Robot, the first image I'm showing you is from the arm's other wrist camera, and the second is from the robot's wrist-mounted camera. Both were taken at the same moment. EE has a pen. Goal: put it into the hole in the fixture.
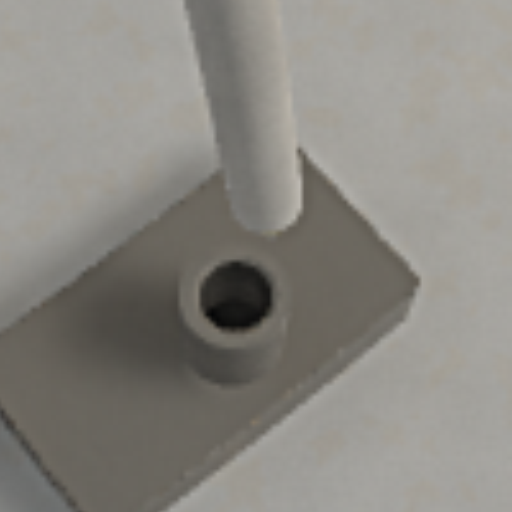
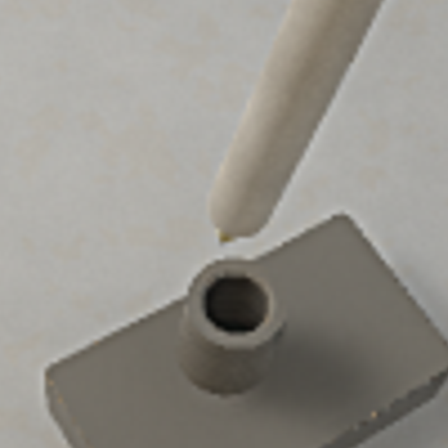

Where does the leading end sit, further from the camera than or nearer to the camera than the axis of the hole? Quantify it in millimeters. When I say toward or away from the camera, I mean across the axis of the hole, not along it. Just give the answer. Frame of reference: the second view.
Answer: 1.7 mm nearer

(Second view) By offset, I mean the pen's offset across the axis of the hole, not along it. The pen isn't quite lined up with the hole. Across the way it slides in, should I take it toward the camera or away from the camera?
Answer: away

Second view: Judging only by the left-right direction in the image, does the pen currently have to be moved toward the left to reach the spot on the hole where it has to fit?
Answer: No

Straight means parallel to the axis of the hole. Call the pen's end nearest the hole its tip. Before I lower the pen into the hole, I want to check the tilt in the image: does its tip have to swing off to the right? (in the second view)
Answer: Yes
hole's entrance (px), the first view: (235, 294)
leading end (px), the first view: (272, 234)
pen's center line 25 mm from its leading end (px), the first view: (261, 167)
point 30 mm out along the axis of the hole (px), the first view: (239, 233)
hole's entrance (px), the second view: (237, 302)
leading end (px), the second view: (222, 241)
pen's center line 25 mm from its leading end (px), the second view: (253, 176)
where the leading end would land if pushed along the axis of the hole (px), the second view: (208, 303)
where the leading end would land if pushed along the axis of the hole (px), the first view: (266, 287)
